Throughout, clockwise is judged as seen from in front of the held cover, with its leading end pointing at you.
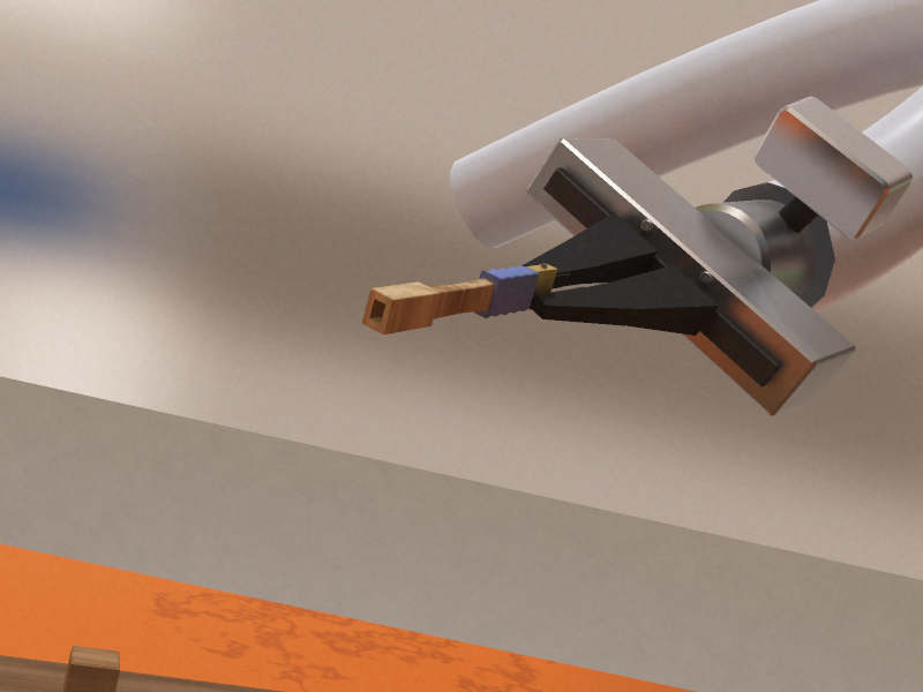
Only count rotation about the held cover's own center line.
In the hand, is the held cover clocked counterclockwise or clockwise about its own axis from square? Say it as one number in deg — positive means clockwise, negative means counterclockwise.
-18
